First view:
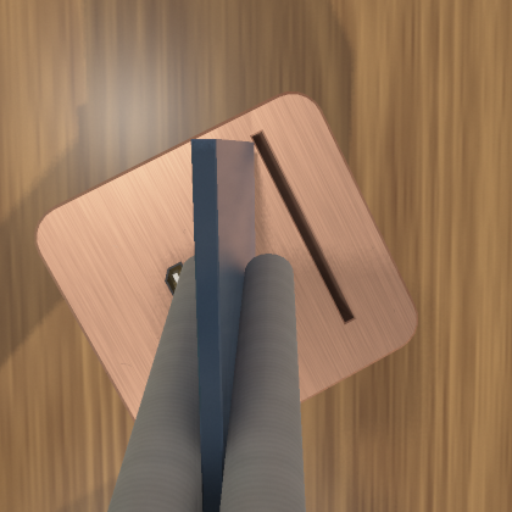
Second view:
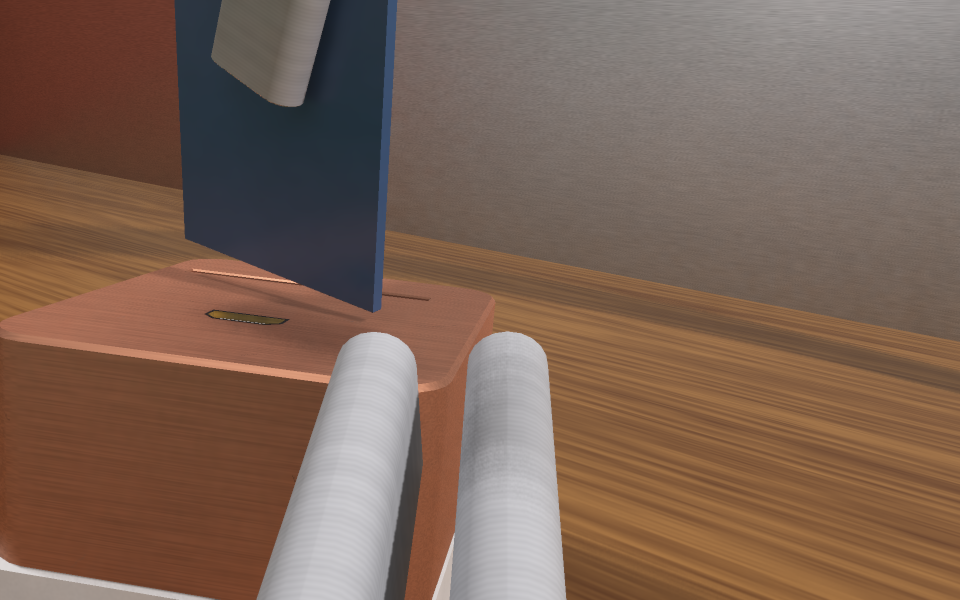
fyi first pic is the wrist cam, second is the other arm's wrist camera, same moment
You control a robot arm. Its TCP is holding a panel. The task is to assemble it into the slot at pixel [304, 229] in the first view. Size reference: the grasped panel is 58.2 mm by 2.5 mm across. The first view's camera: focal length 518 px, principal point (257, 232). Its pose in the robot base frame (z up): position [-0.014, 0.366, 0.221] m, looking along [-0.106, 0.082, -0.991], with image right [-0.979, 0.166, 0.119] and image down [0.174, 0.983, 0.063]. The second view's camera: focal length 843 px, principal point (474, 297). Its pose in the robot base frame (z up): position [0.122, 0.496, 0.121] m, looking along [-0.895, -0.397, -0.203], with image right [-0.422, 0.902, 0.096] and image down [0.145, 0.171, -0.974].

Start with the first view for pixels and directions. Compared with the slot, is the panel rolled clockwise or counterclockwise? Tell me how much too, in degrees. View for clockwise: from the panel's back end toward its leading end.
clockwise, 26 degrees

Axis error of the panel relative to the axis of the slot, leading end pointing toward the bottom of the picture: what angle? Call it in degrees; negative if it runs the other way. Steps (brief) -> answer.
Leading end at (250, 253)
50 mm back along its center line: (235, 314)
If it were straight, that would be at (281, 283)
The difference has a component of 30.5 px toward the bottom of the picture
At about 5.82 px/mm, that's 30.5 / 5.82 = 5.2 mm
Its back end leans asin(5.2 / 50) = 6° that way, so its leading end points toward the top of the picture
Answer: -6

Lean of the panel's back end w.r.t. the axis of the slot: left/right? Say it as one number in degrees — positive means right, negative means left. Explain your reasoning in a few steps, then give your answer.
Leading end at (250, 253)
50 mm back along its center line: (235, 314)
If it were straight, that would be at (281, 283)
The difference has a component of 45.9 px left
At about 5.84 px/mm, that's 45.9 / 5.84 = 7.9 mm
Its back end leans asin(7.9 / 50) = 9° that way, so its leading end points right
Answer: -9

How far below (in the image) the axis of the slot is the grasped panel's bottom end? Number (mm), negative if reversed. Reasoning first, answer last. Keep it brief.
Leading end at (250, 253), slot at (304, 229)
Gap along the axis ≈ 5.6 mm
Pushed straight in, it lands at (248, 251)
Its miss has a component of 21.6 px toward the bottom of the picture
Scale that way ≈ 3.59 px/mm
Offset = 21.6 / 3.59 = 6.0 mm
Answer: 6.0
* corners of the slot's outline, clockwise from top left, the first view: (251, 136), (261, 131), (354, 317), (345, 323)
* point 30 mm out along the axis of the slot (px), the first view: (332, 236)
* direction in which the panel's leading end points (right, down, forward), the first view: [0.04, -0.17, 0.99]
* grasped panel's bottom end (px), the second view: (275, 272)
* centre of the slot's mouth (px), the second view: (307, 284)
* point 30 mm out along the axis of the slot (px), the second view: (314, 157)
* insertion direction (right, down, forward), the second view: [-0.10, 0.97, 0.20]
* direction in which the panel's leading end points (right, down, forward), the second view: [-0.09, 0.92, 0.38]
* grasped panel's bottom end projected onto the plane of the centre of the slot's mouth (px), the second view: (274, 296)

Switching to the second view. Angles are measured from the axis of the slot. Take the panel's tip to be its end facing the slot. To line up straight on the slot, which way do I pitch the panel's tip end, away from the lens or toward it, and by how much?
Toward the lens, 11°

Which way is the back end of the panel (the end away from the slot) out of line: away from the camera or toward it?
Toward it
